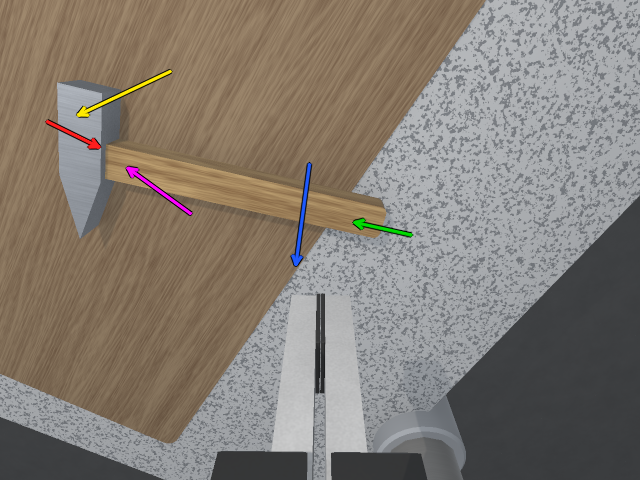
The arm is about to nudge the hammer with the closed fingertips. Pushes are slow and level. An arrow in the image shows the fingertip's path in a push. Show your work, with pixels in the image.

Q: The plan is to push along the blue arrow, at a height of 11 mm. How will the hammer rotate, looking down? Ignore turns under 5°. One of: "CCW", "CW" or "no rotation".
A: Center of mass: (108, 154)
Path: (309, 164) to (295, 264)
Looking along the push, its line passes 141 mm left of the center of mass.
Pushing on the left turns it clockwise.
Answer: CW
